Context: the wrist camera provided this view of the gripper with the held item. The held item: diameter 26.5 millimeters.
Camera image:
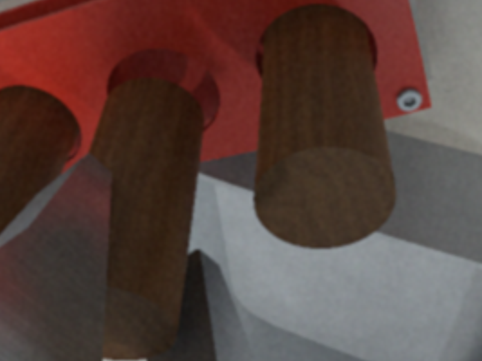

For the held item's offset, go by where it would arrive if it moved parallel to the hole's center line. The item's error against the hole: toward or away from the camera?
Away

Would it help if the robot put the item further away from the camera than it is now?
No

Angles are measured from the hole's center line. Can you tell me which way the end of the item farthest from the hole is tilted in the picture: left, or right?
Right

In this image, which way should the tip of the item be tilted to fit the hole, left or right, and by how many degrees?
Right, 2 degrees

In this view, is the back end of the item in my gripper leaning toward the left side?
No

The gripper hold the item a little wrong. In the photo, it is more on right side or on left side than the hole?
Left side

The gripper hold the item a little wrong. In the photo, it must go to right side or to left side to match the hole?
Right side

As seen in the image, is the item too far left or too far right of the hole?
Too far left
